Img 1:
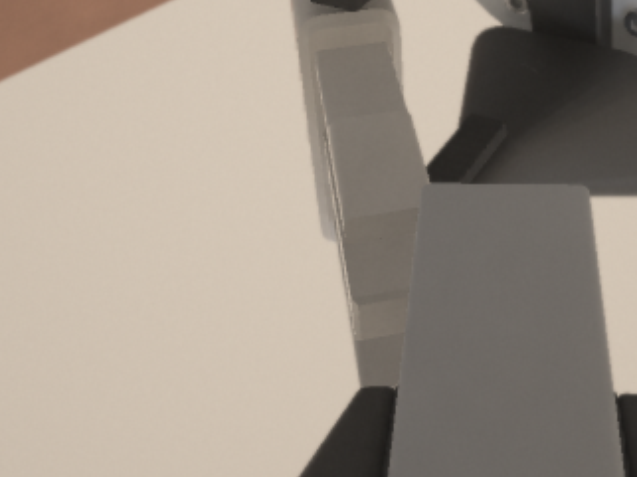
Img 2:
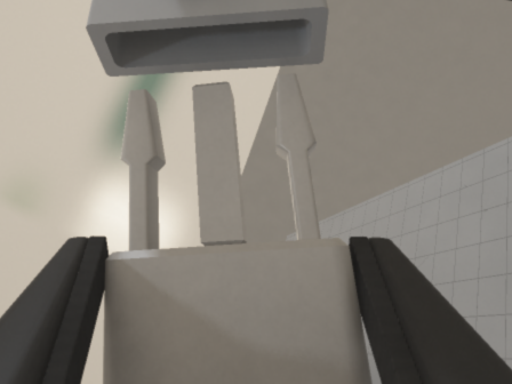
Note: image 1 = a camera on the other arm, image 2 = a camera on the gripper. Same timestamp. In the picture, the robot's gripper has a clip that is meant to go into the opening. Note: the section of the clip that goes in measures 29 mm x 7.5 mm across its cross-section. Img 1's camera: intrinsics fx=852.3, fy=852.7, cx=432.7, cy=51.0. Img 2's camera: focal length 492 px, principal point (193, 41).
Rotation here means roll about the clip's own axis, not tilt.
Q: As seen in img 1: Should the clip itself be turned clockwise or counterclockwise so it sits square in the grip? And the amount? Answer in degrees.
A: 6 degrees counterclockwise
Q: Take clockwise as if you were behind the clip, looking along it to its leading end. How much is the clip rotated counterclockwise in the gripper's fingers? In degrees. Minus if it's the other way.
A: 6
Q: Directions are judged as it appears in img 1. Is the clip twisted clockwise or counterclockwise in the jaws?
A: clockwise
